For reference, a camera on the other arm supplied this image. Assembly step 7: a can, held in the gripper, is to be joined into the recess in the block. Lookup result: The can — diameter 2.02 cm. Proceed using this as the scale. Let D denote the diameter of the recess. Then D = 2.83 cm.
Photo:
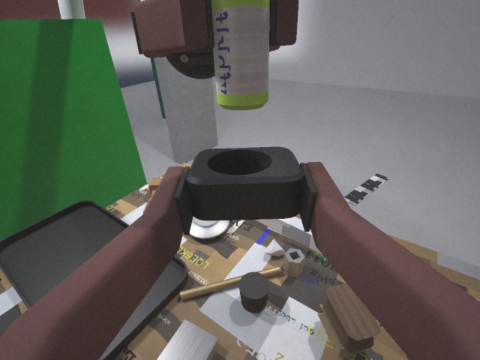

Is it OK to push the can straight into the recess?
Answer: Yes. It's lined up and straight, so slide it straight in.
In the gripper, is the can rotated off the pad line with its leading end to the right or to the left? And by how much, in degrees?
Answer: 0°
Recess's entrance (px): x=239, y=160
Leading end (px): x=242, y=106
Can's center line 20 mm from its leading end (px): x=241, y=49
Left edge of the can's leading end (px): x=222, y=107
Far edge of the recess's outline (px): x=239, y=149
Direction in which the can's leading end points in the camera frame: [0.04, 0.89, 0.45]
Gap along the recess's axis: 23.0 mm
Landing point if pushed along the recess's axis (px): x=244, y=159
